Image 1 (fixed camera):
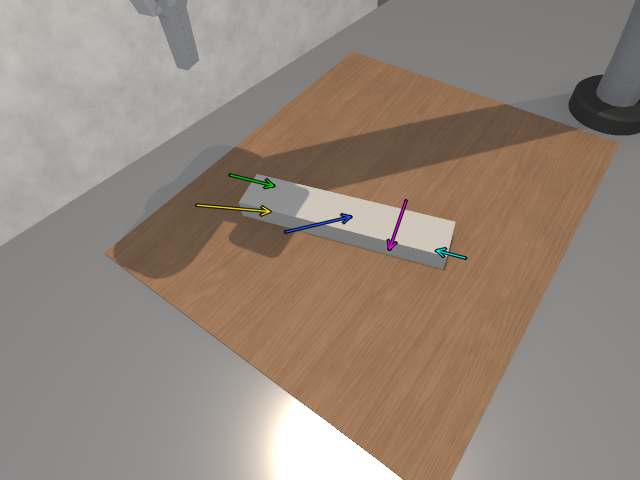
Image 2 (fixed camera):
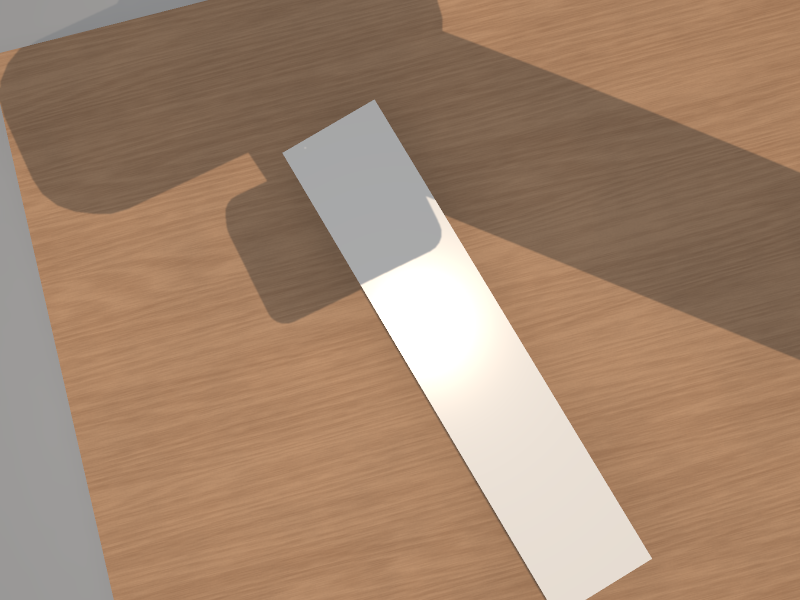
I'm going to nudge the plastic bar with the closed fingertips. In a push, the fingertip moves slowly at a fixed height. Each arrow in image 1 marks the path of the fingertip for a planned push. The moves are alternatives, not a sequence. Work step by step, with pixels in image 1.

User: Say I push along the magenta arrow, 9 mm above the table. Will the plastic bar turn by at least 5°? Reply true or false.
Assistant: Center of mass: [343, 218]
Path: [406, 200] to [389, 249]
Looking along the push, its line passes 51 mm left of the center of mass.
Pushing on the left turns it clockwise.
Answer: true

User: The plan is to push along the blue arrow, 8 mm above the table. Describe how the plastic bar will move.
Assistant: Center of mass: [343, 218]
Path: [285, 232] to [350, 216]
Looking along the push, its line passes 1 mm left of the center of mass.
The fingertip meets that side 55° from head-on, so it slides along it, and the force ends up left of the center of mass.
That turns it clockwise.
Answer: It slides, and turns clockwise by about 10° (seen from above).
